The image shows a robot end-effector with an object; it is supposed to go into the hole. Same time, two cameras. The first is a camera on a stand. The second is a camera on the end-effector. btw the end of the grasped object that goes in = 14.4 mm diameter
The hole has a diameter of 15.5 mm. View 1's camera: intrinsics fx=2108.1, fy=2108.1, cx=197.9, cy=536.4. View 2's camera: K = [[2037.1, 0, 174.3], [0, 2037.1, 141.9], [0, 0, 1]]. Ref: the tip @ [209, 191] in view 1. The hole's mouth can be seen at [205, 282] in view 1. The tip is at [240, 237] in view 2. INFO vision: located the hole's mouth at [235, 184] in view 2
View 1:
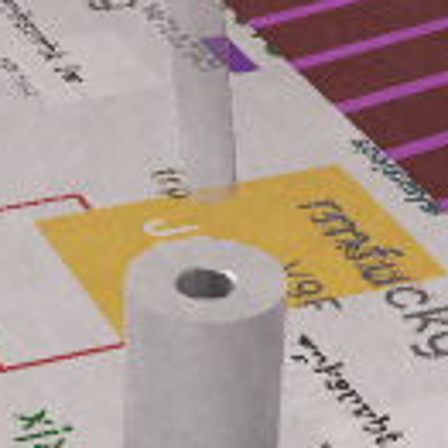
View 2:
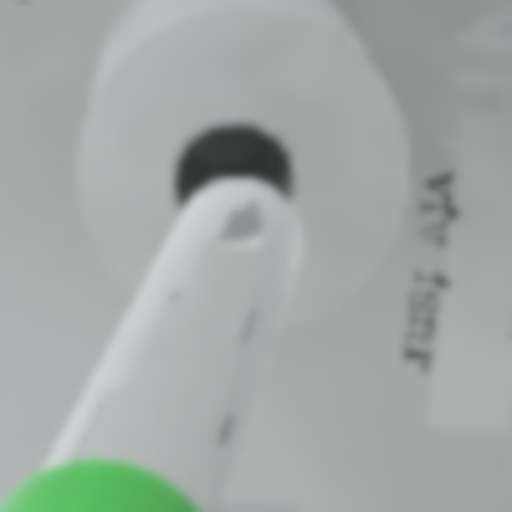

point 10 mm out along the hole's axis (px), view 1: [206, 249]
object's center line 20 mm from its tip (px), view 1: [203, 122]
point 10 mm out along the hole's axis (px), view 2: [237, 201]
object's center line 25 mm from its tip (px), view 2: [216, 296]
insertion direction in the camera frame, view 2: [0.00, -0.19, 0.98]
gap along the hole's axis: 27 mm
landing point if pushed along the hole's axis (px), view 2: [234, 187]
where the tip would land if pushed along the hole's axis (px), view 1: [206, 283]

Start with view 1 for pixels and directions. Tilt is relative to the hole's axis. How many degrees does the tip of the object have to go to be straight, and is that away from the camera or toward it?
4°, toward the camera

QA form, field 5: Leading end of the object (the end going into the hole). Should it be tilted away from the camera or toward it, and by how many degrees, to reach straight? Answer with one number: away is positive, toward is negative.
-4°
